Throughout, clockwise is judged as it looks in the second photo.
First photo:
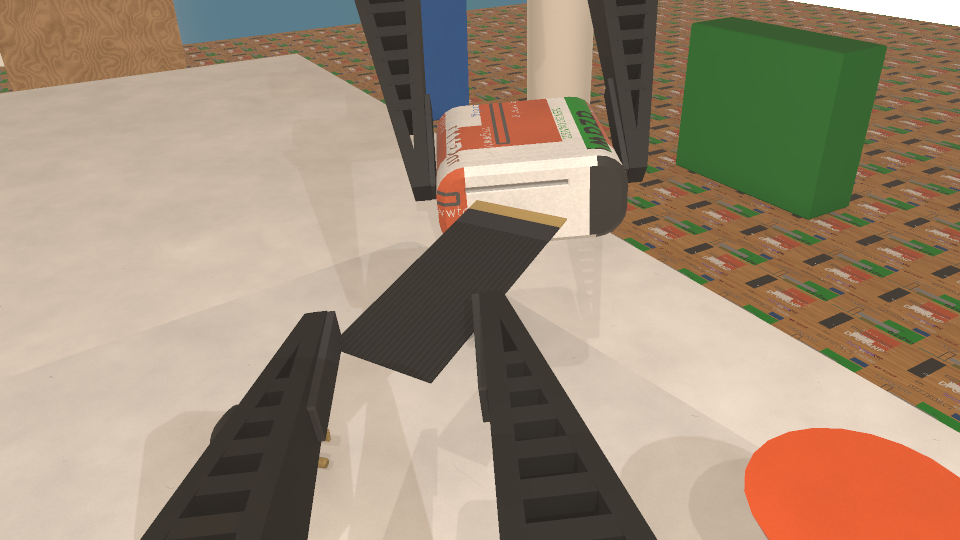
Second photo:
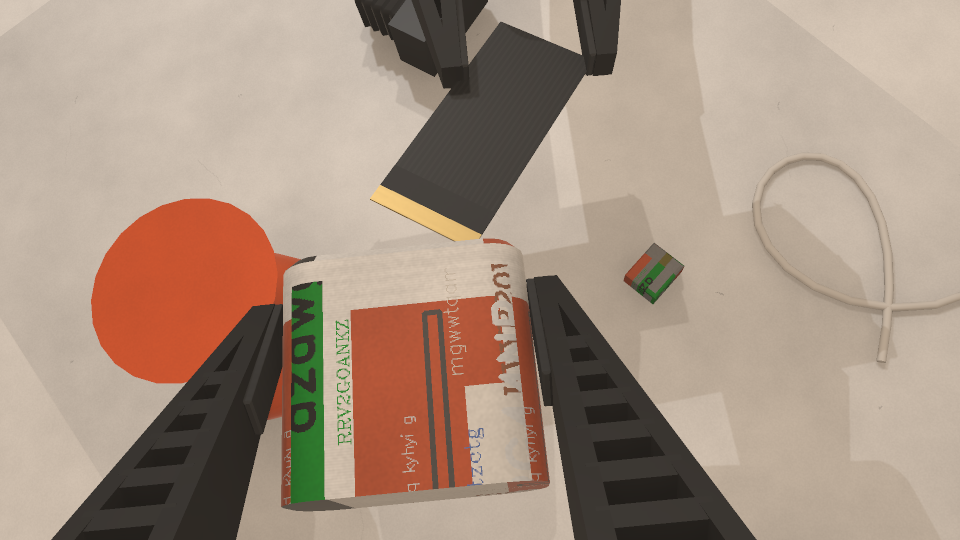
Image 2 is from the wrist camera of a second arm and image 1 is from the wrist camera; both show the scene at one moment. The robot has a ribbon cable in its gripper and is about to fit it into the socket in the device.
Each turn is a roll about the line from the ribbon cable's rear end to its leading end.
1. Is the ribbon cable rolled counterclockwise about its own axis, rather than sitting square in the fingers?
no
